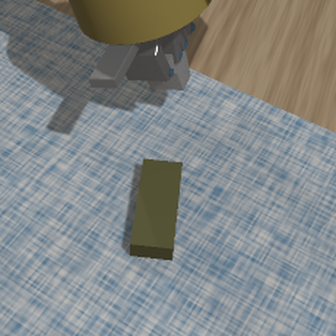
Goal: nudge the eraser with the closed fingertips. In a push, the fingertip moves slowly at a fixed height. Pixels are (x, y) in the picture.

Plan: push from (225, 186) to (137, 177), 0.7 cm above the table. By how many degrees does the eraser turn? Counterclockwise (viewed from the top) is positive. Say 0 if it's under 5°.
58
